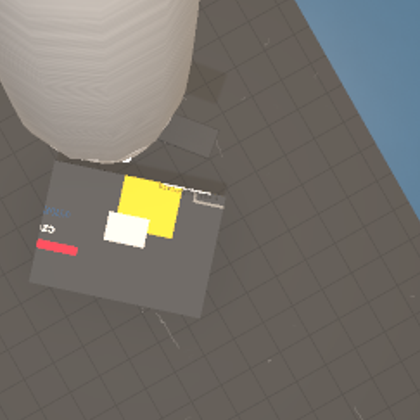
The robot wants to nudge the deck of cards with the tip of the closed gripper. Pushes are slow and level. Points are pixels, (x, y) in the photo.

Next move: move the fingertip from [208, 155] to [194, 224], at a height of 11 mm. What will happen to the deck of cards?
It slides, and turns clockwise by about 20° (seen from above).
